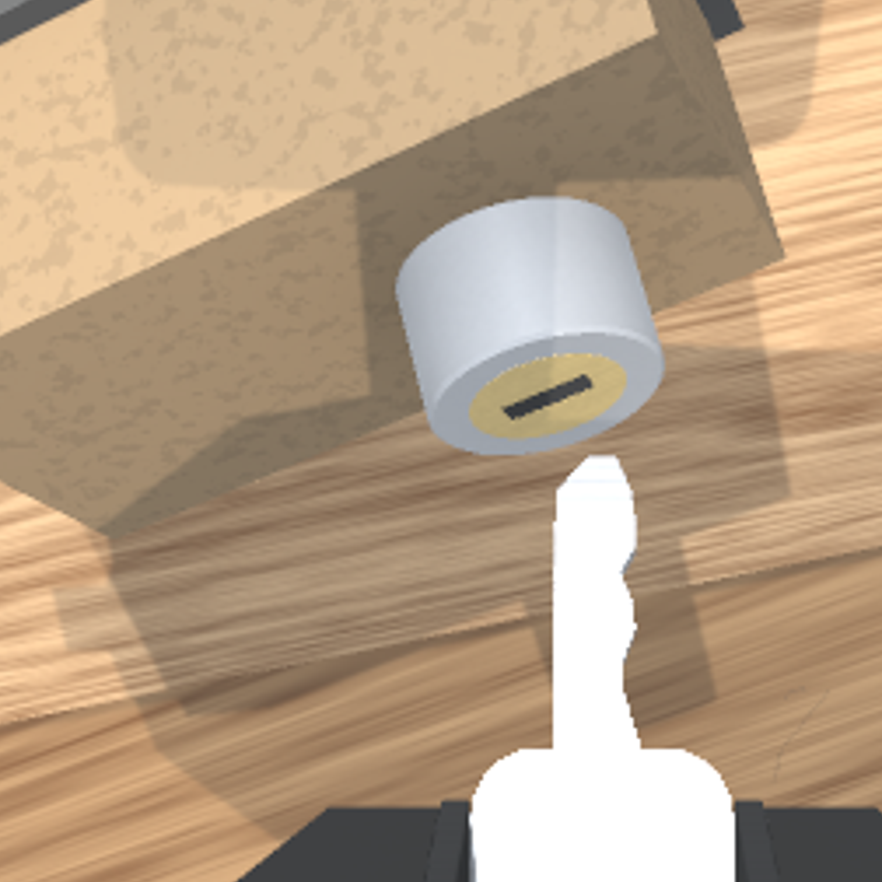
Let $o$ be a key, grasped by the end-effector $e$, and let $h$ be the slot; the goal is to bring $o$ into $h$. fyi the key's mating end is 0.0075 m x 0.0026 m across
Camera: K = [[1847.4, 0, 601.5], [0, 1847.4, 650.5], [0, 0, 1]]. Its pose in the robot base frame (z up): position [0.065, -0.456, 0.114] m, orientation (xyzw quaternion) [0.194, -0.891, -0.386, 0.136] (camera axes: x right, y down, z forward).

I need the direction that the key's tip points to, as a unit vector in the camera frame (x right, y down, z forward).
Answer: [0.00, -0.97, 0.26]
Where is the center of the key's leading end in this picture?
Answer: x=602, y=462
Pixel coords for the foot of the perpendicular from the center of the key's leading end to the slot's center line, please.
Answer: x=567, y=466
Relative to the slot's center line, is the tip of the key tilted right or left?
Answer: right
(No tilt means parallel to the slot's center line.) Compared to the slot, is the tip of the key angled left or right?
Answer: Right.
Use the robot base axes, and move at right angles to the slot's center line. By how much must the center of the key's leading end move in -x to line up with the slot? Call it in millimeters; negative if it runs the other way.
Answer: -3
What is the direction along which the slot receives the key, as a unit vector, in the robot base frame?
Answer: [0.31, -0.25, -0.92]
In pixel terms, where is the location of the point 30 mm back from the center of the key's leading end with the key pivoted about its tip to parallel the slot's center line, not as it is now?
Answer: x=697, y=803
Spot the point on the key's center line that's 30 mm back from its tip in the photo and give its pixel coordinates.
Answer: x=602, y=822
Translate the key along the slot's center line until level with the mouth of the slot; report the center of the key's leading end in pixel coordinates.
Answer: x=582, y=393
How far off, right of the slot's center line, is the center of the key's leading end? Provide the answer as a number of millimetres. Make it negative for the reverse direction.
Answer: 3
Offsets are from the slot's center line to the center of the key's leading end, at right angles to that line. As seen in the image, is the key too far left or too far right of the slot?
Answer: Too far right
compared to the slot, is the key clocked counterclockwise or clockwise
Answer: clockwise
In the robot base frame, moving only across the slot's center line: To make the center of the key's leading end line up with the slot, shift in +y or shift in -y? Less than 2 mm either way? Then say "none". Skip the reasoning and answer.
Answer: none
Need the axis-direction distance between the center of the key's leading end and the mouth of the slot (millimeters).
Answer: 7 mm
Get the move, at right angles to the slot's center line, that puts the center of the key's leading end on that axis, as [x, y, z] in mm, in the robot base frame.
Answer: [2.8, 1.0, 0.7]
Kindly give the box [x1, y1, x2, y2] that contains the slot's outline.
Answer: [500, 373, 596, 420]
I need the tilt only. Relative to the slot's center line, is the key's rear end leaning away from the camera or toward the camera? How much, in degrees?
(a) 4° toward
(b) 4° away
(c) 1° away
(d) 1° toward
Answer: b
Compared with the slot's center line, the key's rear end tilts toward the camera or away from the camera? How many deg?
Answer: away, 4°
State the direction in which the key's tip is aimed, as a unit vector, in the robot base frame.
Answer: [0.13, -0.44, -0.89]
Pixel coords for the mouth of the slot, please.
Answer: x=548, y=397
